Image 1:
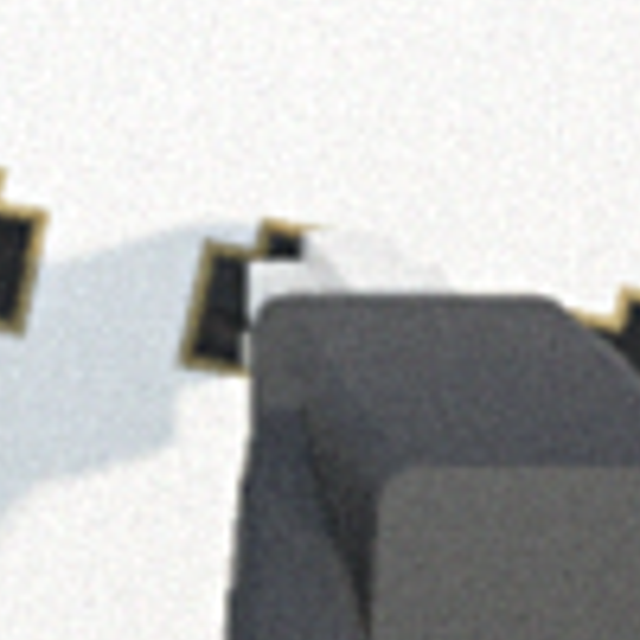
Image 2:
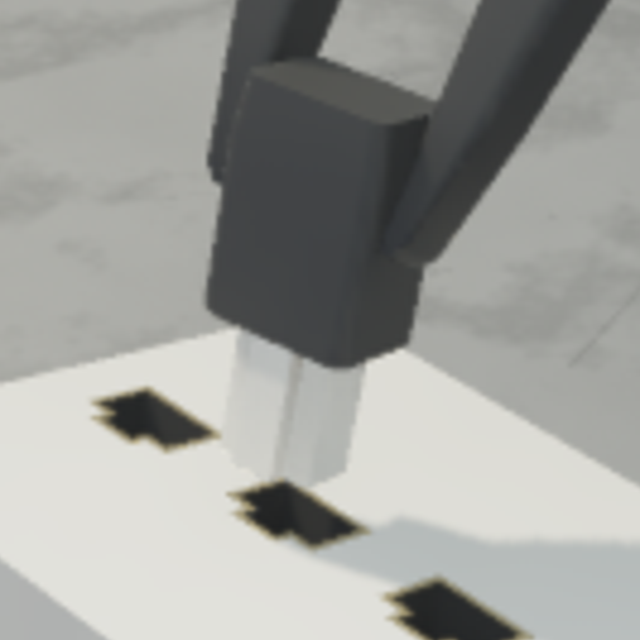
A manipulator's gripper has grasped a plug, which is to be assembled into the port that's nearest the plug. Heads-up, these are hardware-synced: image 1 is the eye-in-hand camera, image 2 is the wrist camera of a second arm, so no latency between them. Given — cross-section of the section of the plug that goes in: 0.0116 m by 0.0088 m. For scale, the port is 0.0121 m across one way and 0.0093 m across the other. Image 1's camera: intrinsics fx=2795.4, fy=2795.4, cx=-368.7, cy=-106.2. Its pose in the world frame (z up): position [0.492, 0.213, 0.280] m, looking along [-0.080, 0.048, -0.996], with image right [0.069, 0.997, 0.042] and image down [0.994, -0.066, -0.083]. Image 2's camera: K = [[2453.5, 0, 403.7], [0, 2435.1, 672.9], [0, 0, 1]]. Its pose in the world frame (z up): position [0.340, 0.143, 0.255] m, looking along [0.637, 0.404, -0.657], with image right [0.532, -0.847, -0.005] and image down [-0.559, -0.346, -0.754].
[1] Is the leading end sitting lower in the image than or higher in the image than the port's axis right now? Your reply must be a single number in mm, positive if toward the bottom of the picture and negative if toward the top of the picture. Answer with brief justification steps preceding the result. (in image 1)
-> Leading end at (340, 312), port at (292, 322)
Gap along the axis ≈ 6.4 mm
Pushed straight in, it lands at (315, 284)
Its miss has a component of 37.4 px toward the top of the picture
Scale that way ≈ 14.97 px/mm
Offset = 37.4 / 14.97 = 2.5 mm
Final answer: -2.5
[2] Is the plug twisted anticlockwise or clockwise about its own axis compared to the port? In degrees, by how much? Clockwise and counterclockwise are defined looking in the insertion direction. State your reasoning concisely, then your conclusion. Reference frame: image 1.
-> Across its leading end, its midline runs from (247, 312) to (433, 312)
Matched to the port, that would run from (250, 296) to (430, 329)
So it's rolled about 11° anticlockwise
Final answer: 11° anticlockwise
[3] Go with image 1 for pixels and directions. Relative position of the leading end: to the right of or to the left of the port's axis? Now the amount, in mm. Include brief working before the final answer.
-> Leading end at (340, 312), port at (292, 322)
Gap along the axis ≈ 6.4 mm
Pushed straight in, it lands at (315, 284)
Its miss has a component of 21.7 px to the right
Scale that way ≈ 15.41 px/mm
Offset = 21.7 / 15.41 = 1.4 mm
Final answer: 1.4 mm right
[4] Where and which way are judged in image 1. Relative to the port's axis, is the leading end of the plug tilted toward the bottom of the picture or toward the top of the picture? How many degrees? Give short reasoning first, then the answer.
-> Leading end at (340, 312)
30 mm back along its center line: (483, 502)
If it were straight, that would be at (485, 477)
The difference has a component of 24.6 px toward the bottom of the picture
At about 18.52 px/mm, that's 24.6 / 18.52 = 1.3 mm
Its rear end leans asin(1.3 / 30) = 2° that way, so its leading end points toward the top of the picture
Final answer: 2° up
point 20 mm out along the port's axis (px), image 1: (373, 421)
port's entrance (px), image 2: (298, 512)
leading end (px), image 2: (282, 461)
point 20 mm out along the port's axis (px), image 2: (325, 341)
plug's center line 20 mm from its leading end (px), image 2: (314, 283)
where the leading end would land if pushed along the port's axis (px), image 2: (273, 515)
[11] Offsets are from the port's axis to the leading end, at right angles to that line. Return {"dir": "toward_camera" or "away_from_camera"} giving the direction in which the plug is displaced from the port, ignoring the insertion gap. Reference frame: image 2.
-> {"dir": "toward_camera"}
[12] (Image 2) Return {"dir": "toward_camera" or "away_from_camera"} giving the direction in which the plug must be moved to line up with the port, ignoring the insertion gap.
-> {"dir": "away_from_camera"}
